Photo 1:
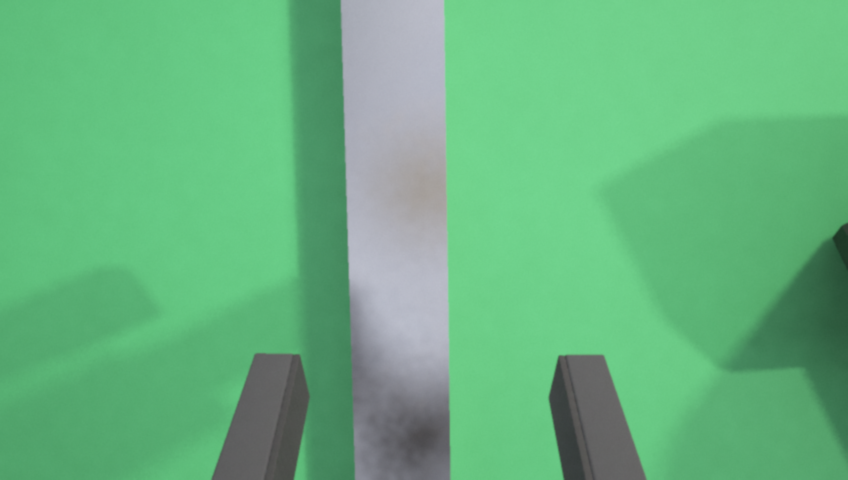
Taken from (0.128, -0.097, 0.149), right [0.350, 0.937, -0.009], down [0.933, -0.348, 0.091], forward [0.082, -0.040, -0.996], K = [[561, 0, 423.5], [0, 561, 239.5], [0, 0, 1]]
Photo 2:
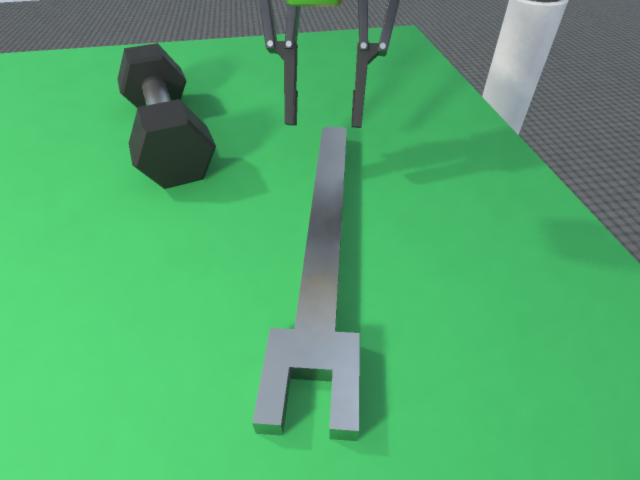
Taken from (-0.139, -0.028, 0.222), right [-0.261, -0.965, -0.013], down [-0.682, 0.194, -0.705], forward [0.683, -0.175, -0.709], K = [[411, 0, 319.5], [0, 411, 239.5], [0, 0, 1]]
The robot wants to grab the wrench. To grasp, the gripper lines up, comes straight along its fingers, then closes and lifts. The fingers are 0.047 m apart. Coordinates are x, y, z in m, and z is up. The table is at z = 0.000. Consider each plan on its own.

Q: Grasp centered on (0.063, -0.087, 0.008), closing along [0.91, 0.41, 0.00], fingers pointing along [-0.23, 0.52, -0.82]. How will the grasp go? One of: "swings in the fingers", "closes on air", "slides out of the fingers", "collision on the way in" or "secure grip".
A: collision on the way in

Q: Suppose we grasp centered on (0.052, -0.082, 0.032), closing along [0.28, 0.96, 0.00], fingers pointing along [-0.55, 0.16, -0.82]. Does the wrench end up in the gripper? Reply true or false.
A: false

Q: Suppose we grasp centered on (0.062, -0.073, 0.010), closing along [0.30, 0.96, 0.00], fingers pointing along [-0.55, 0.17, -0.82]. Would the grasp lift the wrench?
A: Yes.

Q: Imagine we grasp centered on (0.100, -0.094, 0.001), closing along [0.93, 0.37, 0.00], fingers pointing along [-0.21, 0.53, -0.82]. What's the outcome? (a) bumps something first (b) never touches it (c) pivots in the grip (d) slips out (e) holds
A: a

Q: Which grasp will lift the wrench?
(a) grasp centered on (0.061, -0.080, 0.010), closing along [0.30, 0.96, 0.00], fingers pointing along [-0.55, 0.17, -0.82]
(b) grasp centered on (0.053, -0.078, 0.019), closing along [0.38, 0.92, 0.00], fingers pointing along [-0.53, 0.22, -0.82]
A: (a)

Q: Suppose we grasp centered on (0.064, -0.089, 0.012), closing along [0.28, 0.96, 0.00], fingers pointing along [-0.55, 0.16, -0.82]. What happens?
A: It's held firmly, and lifts cleanly.
